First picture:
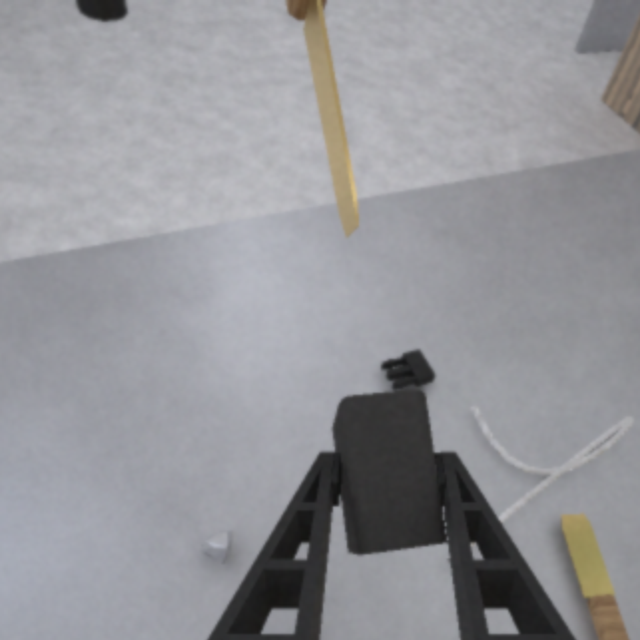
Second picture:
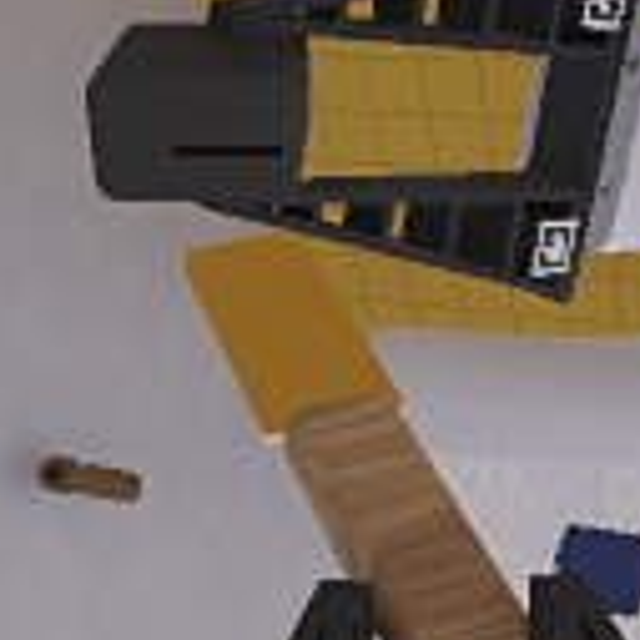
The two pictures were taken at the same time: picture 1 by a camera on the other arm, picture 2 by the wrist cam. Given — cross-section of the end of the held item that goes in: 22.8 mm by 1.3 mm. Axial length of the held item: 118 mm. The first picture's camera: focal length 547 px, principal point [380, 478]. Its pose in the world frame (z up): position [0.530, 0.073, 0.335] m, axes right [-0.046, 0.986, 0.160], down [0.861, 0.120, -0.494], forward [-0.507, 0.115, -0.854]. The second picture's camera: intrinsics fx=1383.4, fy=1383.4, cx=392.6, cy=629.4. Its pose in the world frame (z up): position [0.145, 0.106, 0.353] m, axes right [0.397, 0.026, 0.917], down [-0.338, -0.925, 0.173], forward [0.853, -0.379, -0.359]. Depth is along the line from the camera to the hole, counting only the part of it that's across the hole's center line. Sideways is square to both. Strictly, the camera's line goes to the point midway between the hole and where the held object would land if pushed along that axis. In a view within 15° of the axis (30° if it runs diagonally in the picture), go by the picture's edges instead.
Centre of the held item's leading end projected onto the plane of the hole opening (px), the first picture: [375, 398]
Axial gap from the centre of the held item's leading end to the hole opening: 54.5 mm
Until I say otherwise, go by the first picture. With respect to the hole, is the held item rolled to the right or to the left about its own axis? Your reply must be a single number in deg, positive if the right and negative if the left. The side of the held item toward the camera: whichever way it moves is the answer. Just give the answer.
3
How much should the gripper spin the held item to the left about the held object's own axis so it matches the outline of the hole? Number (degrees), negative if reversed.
3
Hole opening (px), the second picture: [226, 150]
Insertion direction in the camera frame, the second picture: [0.01, -0.59, 0.81]
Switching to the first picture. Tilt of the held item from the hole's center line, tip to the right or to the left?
Right
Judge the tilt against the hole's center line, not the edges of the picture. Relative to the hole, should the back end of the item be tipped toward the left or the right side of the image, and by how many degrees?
Toward the right side, 3 degrees
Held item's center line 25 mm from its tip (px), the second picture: [272, 308]
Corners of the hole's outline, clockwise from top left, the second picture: [170, 144], [280, 146], [281, 156], [171, 155]
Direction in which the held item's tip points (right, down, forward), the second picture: [-0.33, -0.65, 0.69]
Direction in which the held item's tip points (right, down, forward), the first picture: [0.19, 0.95, 0.26]
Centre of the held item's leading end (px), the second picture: [234, 242]
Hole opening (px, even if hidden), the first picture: [371, 404]
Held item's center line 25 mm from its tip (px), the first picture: [336, 145]
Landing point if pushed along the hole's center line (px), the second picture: [260, 150]
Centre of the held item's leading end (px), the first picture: [352, 232]
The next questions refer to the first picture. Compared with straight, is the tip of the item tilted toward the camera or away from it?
The tip is tilted 21° away from the camera.
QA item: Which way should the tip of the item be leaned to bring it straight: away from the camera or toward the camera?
The tip should be leaned 21° toward the camera.
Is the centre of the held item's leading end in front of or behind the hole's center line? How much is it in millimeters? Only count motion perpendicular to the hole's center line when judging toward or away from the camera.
7.2 mm in front
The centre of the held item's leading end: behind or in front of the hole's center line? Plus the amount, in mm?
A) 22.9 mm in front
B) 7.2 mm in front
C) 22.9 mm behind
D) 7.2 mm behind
B
